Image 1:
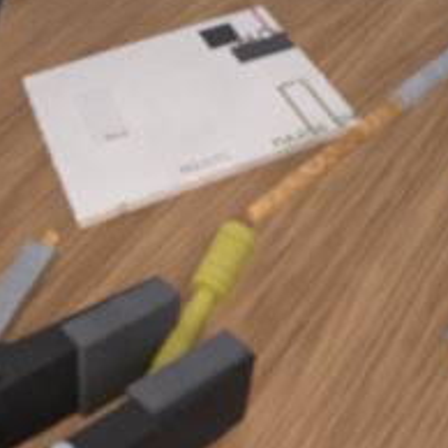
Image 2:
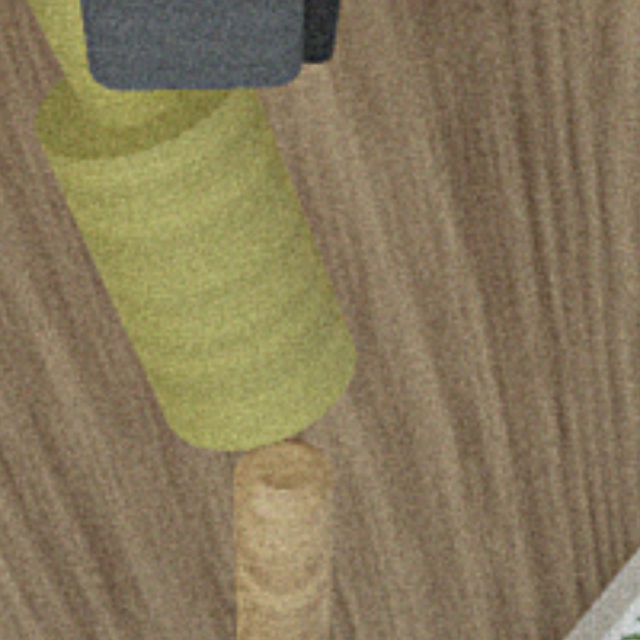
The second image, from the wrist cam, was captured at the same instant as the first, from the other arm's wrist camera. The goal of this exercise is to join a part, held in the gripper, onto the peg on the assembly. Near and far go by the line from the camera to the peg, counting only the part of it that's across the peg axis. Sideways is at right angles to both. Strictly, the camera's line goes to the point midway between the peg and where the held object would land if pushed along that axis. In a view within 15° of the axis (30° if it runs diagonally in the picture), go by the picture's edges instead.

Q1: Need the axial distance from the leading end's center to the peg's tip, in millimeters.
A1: 6
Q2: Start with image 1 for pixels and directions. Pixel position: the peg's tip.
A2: (253, 216)
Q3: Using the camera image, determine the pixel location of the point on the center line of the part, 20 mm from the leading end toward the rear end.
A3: (209, 292)
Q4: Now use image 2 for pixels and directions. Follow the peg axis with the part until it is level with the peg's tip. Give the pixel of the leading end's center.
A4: (262, 450)
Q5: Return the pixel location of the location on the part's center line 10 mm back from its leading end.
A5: (203, 245)
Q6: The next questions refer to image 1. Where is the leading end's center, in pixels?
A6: (241, 233)
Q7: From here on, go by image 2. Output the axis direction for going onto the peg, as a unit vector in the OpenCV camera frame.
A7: [-0.01, 0.67, 0.74]
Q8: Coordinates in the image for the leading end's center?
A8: (261, 383)
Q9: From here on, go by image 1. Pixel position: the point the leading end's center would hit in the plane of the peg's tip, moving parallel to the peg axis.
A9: (256, 221)
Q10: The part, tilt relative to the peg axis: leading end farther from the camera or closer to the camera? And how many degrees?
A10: 1° farther
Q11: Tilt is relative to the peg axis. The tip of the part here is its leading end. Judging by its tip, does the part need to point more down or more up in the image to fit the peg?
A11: down
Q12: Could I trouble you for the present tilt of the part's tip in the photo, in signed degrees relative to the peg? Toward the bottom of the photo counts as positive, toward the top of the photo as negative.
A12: -20°
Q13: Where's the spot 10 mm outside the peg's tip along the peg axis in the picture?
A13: (227, 236)
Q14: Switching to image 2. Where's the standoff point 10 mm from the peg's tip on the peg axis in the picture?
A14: (283, 351)
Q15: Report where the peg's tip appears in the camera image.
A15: (283, 465)
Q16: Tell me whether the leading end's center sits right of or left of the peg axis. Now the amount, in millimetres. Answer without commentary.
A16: 1 mm left
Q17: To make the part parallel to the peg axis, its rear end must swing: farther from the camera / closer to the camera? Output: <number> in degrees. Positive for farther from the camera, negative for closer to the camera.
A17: -11
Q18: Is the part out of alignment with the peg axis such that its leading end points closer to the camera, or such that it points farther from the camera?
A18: closer
